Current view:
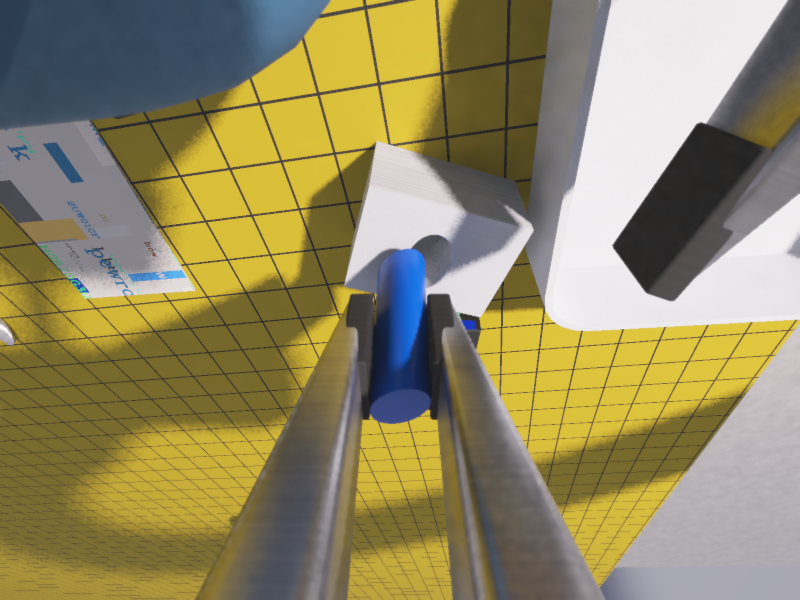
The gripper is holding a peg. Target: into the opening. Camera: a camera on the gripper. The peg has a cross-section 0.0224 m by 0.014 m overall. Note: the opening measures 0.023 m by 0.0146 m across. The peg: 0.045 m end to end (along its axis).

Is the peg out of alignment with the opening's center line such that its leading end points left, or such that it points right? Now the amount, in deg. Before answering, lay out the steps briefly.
Leading end at [400, 272]
30 mm back along its center line: [399, 355]
If it were straight, that would be at [397, 345]
The difference has a component of 1.6 px right
At about 3.72 px/mm, that's 1.6 / 3.72 = 0.4 mm
Its tail end leans asin(0.4 / 30) = 1° that way, so its leading end points left
So: 1° left
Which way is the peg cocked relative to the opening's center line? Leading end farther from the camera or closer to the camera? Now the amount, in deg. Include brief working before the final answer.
Leading end at [400, 272]
30 mm back along its center line: [399, 355]
If it were straight, that would be at [397, 345]
The difference has a component of 10.9 px farther from the camera
At about 2.38 px/mm, that's 10.9 / 2.38 = 4.6 mm
Its tail end leans asin(4.6 / 30) = 9° that way, so its leading end points closer to the camera
So: 9° closer
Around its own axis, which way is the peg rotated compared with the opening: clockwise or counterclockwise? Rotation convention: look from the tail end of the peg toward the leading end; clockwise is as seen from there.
clockwise
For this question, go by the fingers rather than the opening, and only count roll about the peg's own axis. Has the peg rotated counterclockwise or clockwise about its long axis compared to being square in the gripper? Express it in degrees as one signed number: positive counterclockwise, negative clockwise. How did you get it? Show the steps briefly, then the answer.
Across its leading end, its midline runs from [379, 267] to [420, 277]
Square in the fingers, that would run from [378, 272] to [422, 272]
So it's rolled about 20° clockwise
So: -20
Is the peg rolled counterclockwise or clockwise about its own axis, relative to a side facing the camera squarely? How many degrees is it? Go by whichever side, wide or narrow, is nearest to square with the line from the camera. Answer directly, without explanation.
19° clockwise
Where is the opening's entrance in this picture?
[426, 264]
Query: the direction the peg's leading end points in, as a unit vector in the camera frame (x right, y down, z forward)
[0.01, -0.79, 0.61]
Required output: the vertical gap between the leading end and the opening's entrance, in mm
3.8
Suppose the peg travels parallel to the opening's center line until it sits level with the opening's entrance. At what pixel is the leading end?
[400, 265]
